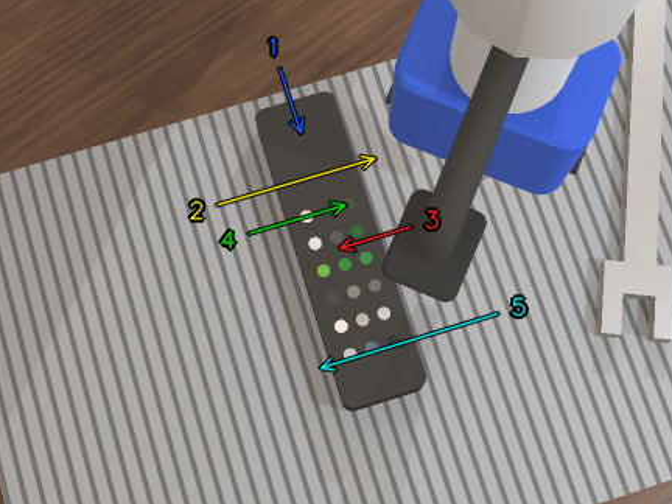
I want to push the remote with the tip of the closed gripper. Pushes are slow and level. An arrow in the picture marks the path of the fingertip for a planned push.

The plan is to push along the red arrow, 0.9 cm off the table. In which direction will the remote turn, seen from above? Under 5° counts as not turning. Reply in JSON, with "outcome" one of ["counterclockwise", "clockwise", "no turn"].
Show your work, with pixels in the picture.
The push goes from (411, 226) to (340, 248).
In the picture, it goes mostly left.
The center of mass is at (338, 248).
The push's line passes through the center of mass.
Pushing left, through the center of mass, slides it with almost no turn.
Answer: {"outcome": "no turn"}
